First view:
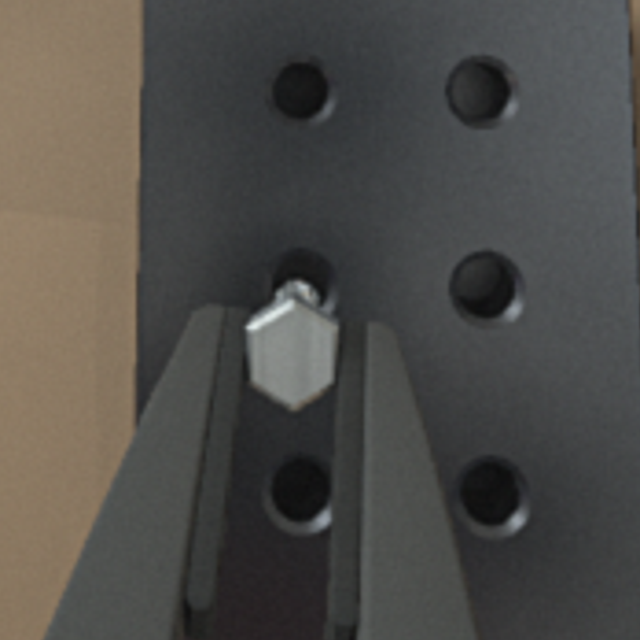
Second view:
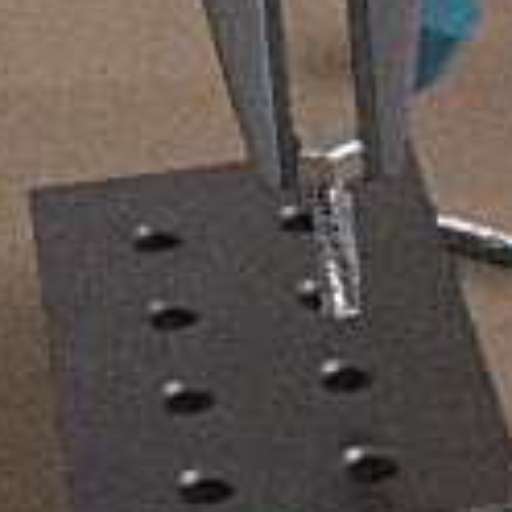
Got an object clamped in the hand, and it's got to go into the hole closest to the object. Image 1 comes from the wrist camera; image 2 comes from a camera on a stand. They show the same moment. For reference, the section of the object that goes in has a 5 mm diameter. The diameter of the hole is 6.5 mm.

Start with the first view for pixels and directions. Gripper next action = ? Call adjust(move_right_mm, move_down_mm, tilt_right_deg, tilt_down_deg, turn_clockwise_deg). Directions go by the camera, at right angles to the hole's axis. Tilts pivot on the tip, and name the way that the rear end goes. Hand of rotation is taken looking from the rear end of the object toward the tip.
adjust(0.3, -0.4, 0, 0, 0)
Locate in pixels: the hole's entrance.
[300, 287]
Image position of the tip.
[296, 306]
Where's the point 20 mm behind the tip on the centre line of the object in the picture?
[293, 346]
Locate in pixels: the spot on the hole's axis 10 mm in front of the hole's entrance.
[299, 302]
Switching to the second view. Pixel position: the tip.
[341, 307]
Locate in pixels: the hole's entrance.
[345, 375]
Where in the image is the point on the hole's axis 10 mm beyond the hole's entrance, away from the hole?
[339, 308]
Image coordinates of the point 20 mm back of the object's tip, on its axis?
[329, 168]
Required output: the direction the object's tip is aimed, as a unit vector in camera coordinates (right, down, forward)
[0.09, 0.87, 0.48]
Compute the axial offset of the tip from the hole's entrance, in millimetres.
10 mm
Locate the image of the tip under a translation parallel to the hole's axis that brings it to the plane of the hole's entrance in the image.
[347, 373]
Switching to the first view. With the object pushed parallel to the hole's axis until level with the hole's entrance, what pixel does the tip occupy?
[298, 291]
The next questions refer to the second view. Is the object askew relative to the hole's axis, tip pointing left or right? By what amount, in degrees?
0°
